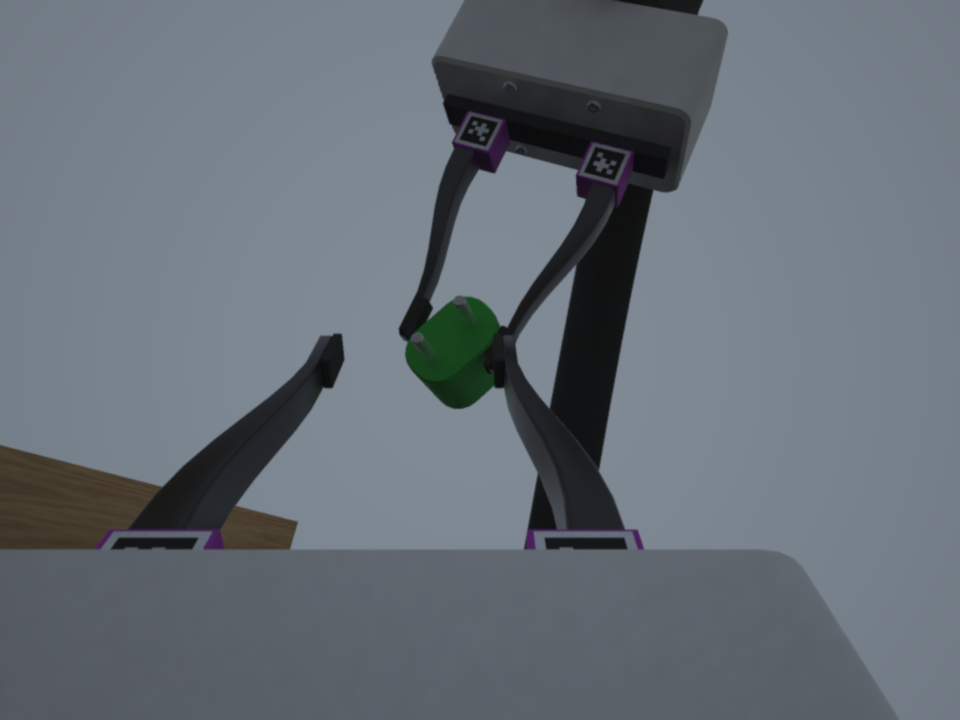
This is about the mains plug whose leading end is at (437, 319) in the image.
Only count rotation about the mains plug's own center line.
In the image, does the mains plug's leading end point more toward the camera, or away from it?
Toward
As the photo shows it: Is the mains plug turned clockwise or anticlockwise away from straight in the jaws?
Clockwise
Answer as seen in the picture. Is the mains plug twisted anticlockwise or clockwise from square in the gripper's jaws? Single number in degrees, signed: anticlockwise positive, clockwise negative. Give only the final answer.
-25
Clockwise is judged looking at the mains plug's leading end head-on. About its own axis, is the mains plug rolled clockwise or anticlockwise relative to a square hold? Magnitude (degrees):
Clockwise, 25°
